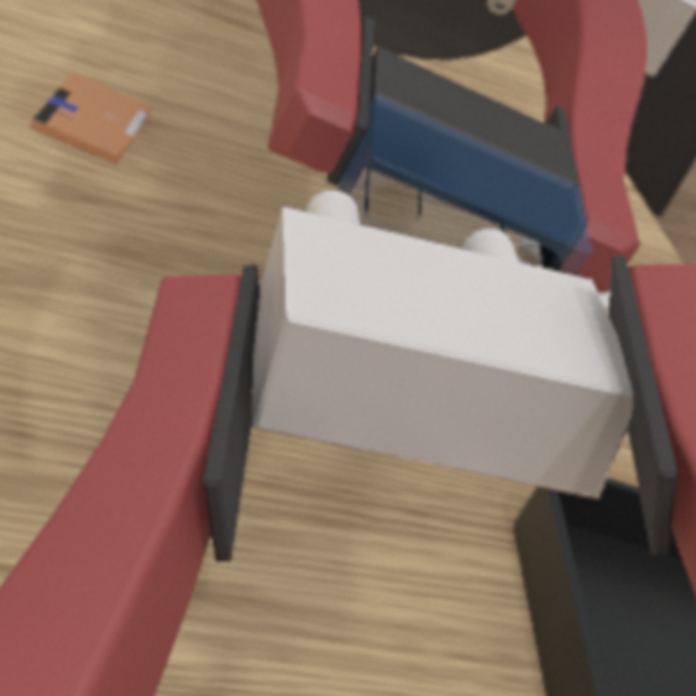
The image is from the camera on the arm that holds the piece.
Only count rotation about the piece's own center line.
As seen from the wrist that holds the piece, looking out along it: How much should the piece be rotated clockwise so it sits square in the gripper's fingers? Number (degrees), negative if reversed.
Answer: -19
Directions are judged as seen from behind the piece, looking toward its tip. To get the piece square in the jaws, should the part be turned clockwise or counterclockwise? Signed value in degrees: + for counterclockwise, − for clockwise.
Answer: 19
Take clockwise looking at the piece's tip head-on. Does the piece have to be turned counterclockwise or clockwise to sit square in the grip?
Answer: clockwise
